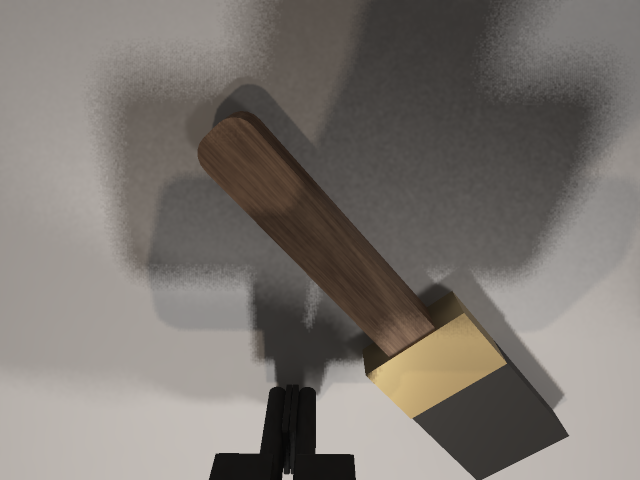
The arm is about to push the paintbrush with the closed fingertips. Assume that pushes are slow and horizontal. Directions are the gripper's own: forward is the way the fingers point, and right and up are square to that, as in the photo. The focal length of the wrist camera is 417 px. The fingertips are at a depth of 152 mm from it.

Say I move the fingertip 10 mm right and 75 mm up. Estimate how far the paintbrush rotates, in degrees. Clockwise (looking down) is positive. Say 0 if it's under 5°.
16

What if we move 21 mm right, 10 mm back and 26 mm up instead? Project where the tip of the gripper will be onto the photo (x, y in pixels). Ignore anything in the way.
[356, 369]
